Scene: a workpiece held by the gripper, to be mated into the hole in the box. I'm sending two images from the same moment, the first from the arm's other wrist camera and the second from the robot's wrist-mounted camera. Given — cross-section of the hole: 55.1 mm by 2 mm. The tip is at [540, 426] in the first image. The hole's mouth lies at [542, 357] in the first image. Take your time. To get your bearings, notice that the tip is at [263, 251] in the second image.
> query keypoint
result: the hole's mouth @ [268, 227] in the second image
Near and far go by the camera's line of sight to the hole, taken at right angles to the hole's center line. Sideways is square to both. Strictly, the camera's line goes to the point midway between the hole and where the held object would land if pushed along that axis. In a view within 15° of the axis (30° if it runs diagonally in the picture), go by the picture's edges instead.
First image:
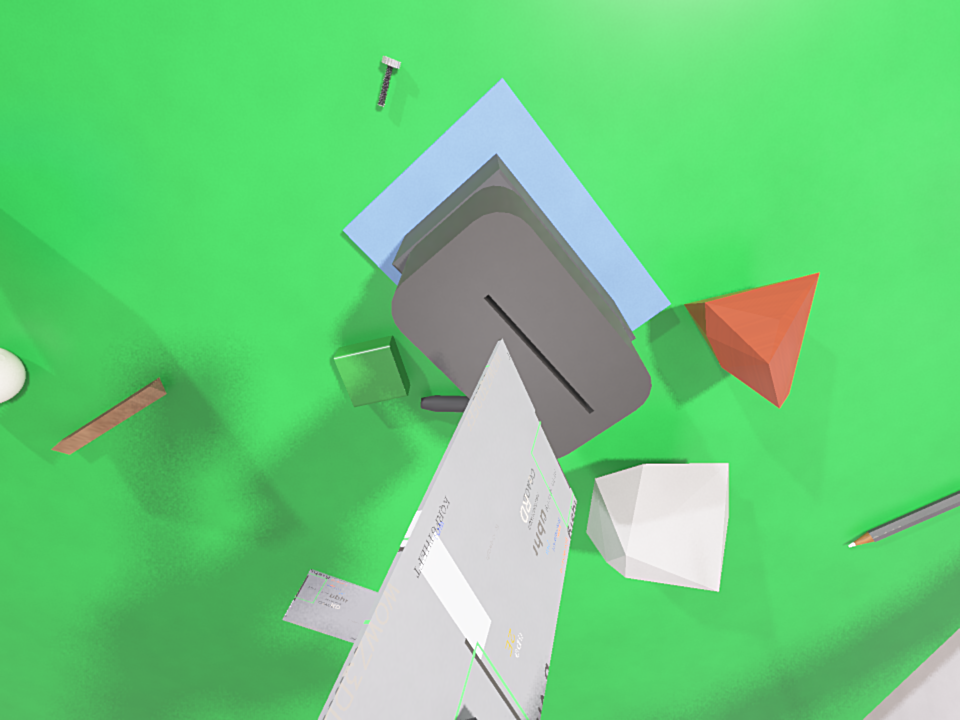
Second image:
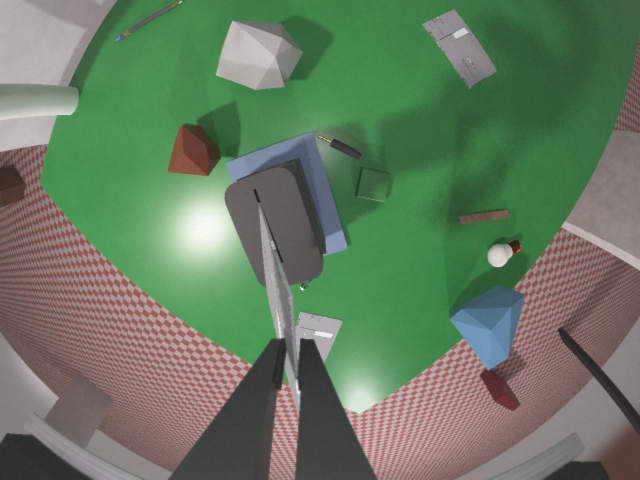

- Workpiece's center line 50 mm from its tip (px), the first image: [493, 596]
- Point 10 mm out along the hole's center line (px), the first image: [545, 372]
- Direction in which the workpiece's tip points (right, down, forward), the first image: [0.27, -0.53, 0.80]
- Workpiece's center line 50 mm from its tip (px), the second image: [276, 304]
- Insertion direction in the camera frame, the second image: [-0.01, -0.35, 0.94]
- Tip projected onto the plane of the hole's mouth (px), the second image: [274, 229]
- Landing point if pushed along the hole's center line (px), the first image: [529, 358]
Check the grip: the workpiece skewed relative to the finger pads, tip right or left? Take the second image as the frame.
Left
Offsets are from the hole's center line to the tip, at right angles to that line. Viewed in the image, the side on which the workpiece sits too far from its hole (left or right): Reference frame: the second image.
Right
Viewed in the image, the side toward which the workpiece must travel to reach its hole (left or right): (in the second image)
Left
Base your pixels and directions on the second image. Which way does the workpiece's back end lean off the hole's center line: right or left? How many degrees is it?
Right, 15 degrees
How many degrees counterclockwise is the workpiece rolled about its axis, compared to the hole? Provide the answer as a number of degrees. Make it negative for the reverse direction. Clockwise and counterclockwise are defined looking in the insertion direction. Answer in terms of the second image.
-17
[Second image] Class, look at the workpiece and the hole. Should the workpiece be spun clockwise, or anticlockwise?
anticlockwise
